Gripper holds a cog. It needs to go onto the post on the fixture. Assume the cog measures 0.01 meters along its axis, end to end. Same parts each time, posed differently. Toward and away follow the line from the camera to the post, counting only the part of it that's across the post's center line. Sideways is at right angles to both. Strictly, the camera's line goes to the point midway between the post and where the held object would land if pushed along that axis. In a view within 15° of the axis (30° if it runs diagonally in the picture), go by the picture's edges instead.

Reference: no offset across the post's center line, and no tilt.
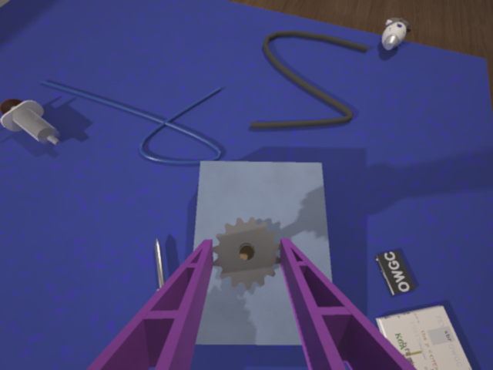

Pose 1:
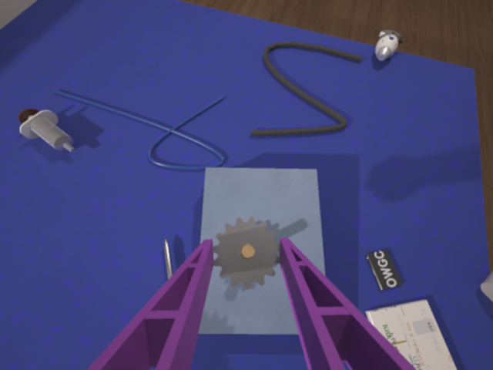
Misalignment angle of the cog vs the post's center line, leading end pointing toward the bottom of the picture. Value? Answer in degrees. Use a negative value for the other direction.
3.5

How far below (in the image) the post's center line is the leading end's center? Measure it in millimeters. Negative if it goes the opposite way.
2

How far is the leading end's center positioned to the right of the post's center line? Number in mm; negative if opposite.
-1

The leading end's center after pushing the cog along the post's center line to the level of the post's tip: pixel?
(246, 253)

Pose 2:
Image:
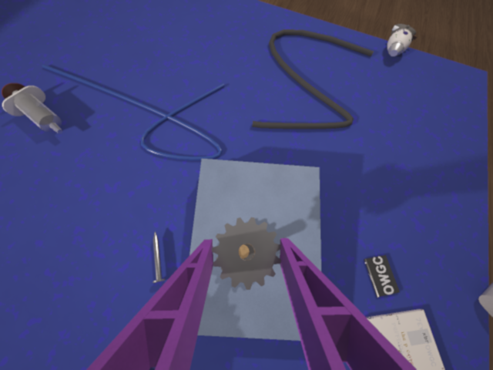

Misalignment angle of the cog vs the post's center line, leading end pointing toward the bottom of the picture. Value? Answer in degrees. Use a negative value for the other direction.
0.0

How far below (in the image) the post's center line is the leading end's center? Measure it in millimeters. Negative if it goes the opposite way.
0

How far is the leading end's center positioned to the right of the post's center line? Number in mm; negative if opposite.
2

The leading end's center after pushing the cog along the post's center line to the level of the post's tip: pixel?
(245, 251)

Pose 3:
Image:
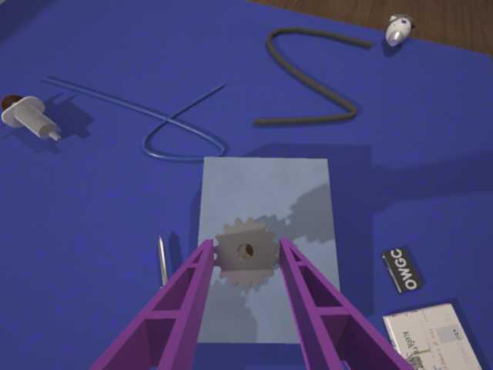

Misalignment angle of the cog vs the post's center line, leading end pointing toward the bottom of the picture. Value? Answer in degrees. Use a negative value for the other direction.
-0.4

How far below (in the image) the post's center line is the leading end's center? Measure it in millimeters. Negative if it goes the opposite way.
2

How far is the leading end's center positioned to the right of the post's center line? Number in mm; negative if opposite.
-3

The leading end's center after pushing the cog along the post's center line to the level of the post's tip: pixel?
(247, 252)

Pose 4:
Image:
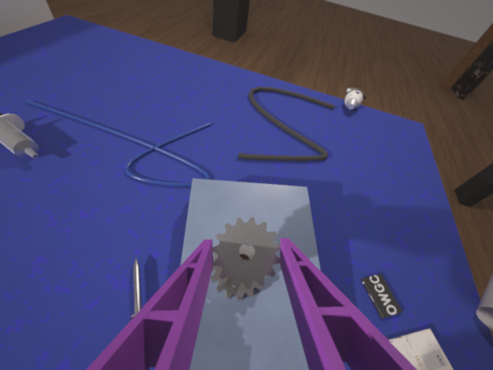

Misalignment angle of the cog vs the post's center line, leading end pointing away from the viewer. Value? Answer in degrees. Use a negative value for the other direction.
15.7

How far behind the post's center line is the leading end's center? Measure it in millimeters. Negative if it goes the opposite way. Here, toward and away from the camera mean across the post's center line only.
4

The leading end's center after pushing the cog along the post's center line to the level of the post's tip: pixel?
(245, 254)

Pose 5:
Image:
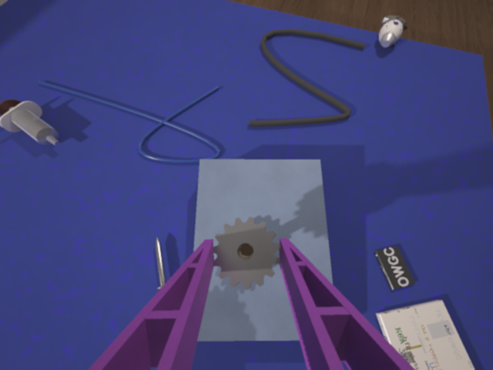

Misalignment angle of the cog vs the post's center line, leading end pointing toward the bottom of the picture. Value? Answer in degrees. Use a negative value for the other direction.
0.3

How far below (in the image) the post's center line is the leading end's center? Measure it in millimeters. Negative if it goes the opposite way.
2

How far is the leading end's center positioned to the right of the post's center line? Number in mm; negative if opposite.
0

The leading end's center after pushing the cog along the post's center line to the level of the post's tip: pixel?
(247, 252)

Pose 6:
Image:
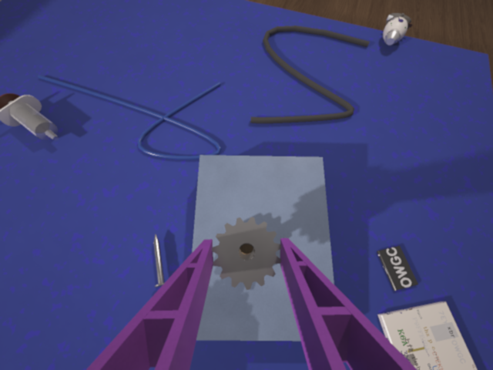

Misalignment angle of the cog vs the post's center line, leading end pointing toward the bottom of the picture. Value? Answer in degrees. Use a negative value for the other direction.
0.0

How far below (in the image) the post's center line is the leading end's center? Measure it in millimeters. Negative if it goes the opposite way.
4

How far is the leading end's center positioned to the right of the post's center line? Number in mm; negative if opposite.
0

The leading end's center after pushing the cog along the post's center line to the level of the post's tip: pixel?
(246, 252)

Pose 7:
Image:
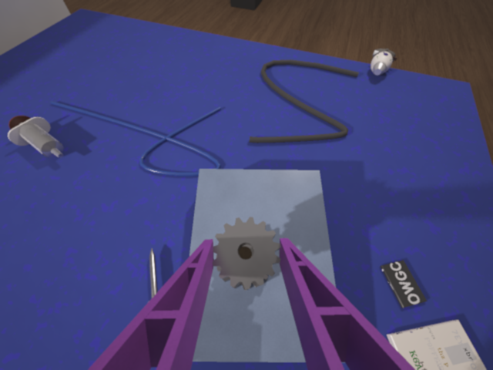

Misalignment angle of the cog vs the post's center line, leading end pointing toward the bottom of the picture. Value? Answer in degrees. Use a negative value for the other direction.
-4.0

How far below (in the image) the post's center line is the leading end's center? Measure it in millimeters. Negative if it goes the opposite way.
0

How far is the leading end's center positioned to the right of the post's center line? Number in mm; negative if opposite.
1

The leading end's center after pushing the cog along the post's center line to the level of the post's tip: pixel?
(246, 253)
